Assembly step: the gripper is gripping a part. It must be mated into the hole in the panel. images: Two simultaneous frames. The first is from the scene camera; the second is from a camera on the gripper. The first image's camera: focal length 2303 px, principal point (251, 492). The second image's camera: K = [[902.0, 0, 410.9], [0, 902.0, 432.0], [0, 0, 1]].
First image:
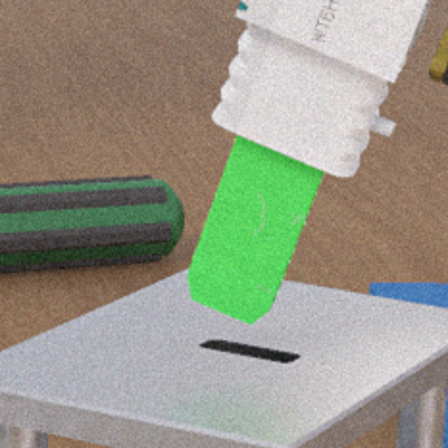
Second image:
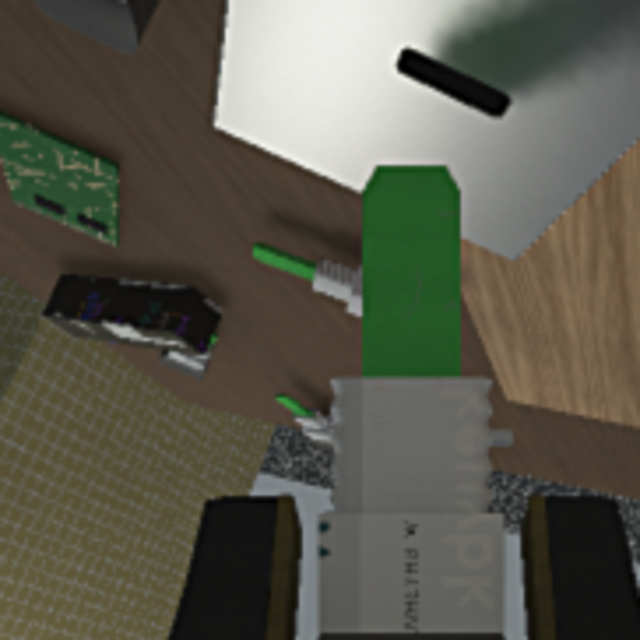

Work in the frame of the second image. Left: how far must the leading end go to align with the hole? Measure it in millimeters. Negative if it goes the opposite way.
-0.9

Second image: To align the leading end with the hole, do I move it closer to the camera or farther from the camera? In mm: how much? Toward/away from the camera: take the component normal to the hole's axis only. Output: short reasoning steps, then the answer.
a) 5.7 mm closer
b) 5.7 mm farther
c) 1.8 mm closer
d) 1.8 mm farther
The second image: leading end at (411, 168), hole at (453, 84)
The first image: leading end at (223, 309), hole at (249, 350)
Let g be the gap along the axis, d the offset away from the second image's camera, and s the offset to the right in the second image
s ≈ -0.9 mm
In the second image it looks 7.9 mm out along the axis: 0.81 g + 0.59 d = 7.9
In the first image it looks 3.9 mm out along the axis: 0.96 g - 0.27 d - 0.1 s = 3.9
Solving: g = 5.6 mm, d = 5.7 mm
Answer: a

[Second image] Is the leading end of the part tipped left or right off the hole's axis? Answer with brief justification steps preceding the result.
Leading end at (411, 168)
30 mm back along its center line: (411, 505)
If it were straight, that would be at (295, 479)
The difference has a component of 121.4 px right
At about 11.91 px/mm, that's 121.4 / 11.91 = 10.2 mm
Its rear end leans asin(10.2 / 30) = 20° that way, so its leading end points left
Answer: Left

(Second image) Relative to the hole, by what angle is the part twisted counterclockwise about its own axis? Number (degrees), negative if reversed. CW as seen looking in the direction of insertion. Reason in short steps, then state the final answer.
Across its leading end, its midline runs from (376, 168) to (446, 168)
Matched to the hole, that would run from (376, 165) to (445, 171)
So it's rolled about 14° counterclockwise
Answer: 14

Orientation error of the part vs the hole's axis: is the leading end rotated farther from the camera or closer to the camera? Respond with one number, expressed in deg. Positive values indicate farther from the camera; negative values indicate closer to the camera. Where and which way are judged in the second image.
-9

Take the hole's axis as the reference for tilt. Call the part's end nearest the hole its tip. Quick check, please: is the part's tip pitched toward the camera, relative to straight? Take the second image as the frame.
Yes

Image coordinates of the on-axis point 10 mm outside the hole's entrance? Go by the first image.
(255, 253)

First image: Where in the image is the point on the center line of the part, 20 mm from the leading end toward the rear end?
(289, 131)

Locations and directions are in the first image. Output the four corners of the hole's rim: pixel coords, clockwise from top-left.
(198, 346), (213, 338), (301, 355), (287, 363)

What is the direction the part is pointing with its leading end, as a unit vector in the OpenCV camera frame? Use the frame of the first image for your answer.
[-0.31, 0.77, 0.56]

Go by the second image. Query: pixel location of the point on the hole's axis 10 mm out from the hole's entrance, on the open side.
(417, 182)

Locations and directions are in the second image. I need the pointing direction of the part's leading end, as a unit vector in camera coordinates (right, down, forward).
[0.00, -1.00, 0.07]

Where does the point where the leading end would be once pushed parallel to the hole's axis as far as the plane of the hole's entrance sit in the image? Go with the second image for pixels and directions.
(430, 117)

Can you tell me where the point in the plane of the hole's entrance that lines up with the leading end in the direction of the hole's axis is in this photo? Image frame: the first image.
(220, 364)

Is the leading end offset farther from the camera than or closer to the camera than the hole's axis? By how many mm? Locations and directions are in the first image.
5.1 mm closer

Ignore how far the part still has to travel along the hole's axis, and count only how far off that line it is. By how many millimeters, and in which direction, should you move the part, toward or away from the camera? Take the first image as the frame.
5.1 mm away from the camera

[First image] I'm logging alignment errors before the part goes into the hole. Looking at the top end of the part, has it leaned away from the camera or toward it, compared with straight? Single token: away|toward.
toward

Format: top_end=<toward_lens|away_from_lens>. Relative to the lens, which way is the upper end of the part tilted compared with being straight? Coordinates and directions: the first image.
top_end=toward_lens
